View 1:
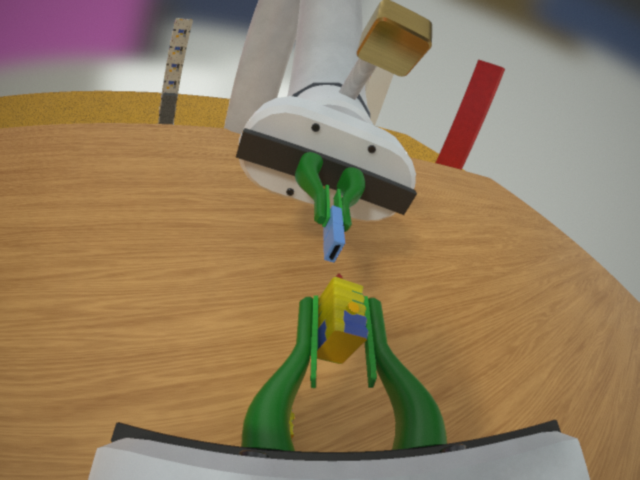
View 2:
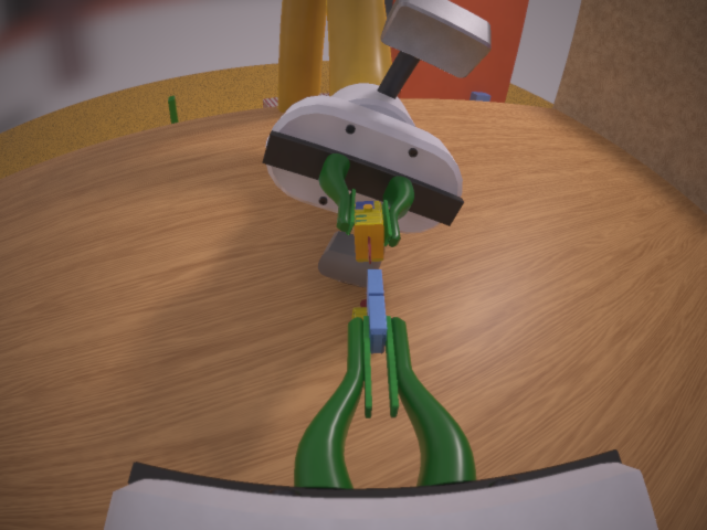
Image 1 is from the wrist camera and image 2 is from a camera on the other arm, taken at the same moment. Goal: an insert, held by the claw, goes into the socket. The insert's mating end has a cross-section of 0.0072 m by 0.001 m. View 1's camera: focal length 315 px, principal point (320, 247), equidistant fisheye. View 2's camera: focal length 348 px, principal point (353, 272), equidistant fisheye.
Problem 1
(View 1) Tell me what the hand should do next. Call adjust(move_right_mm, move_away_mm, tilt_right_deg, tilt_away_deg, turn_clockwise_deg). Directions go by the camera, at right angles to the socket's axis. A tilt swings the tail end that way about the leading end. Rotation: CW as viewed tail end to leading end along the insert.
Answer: adjust(-0.3, -1.2, 1, 0, -3)
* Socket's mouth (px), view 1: (334, 252)
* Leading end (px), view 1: (336, 276)
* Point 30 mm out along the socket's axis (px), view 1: (337, 312)
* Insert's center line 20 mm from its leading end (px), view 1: (337, 320)
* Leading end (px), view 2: (370, 260)
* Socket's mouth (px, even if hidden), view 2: (373, 281)
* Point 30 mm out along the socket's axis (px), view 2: (370, 231)
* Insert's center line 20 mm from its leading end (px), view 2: (368, 230)
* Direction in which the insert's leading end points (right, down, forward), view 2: [-0.01, 0.64, -0.77]
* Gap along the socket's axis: 12.4 mm
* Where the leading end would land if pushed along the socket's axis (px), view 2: (371, 283)
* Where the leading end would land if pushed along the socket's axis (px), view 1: (335, 254)
